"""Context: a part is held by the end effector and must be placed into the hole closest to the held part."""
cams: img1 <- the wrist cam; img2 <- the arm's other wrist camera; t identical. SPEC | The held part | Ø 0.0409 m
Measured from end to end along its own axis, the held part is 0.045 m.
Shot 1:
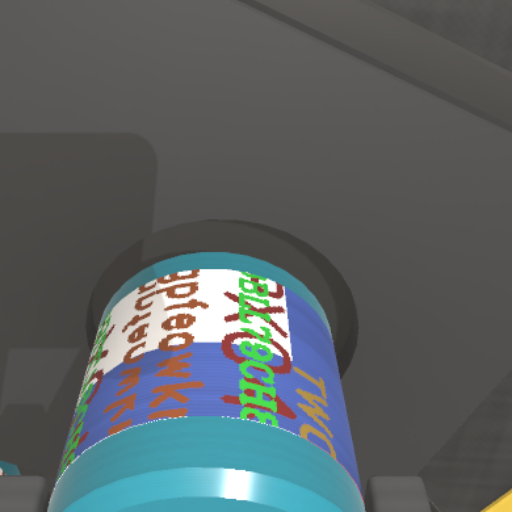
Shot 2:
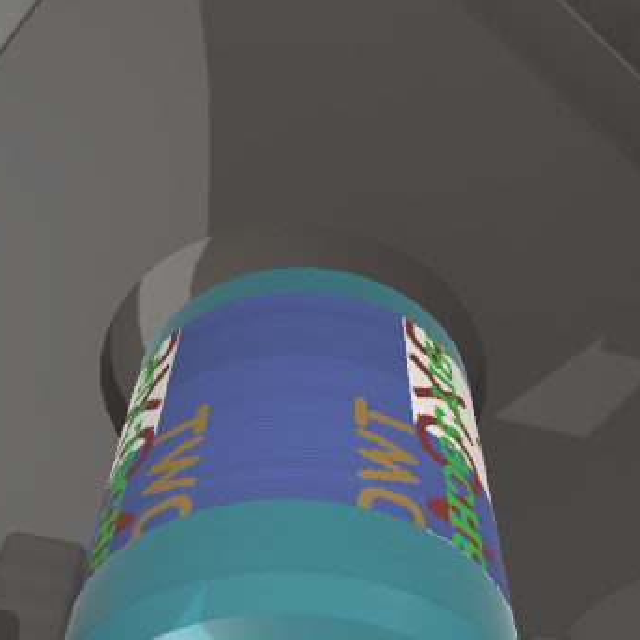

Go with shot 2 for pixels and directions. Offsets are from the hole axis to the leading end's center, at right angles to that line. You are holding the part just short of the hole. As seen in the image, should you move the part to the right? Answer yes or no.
No

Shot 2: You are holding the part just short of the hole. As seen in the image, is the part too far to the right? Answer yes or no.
Yes
